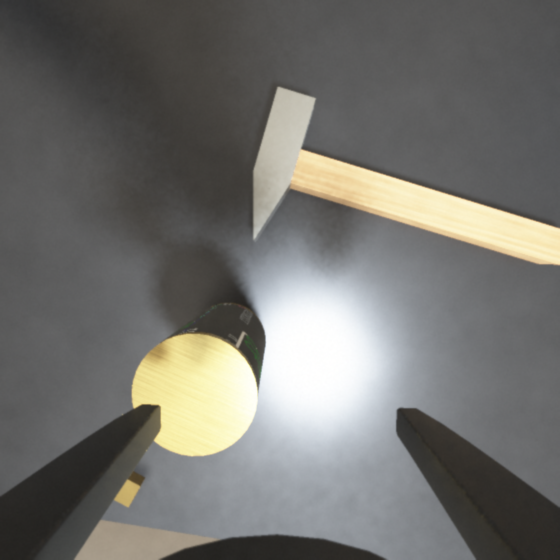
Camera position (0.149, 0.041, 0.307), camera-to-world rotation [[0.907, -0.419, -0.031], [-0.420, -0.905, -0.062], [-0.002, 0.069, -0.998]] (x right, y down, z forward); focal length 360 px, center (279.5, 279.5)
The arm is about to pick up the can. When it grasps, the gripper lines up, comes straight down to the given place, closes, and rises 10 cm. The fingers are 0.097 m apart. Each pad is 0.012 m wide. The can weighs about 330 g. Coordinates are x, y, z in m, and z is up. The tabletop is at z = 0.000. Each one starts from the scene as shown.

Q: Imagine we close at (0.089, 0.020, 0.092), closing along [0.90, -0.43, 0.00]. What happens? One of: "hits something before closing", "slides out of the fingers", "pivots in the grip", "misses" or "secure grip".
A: slides out of the fingers

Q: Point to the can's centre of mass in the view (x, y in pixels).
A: (215, 361)

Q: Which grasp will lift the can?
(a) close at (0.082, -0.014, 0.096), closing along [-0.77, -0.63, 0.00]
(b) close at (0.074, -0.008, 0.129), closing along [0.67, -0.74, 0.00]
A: (a)

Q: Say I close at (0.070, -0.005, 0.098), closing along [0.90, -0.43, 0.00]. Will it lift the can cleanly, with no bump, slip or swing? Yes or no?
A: Yes

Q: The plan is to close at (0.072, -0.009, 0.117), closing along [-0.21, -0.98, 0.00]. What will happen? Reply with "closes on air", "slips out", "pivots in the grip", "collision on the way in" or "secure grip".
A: secure grip

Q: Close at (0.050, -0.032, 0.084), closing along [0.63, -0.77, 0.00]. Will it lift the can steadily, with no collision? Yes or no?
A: No

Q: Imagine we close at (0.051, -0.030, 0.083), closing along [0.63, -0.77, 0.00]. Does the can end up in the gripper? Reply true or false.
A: false

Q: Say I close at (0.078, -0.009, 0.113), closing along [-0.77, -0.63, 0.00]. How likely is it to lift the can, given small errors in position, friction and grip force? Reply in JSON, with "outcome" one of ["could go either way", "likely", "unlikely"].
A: {"outcome": "likely"}

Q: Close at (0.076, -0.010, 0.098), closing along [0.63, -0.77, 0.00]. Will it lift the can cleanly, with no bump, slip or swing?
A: Yes
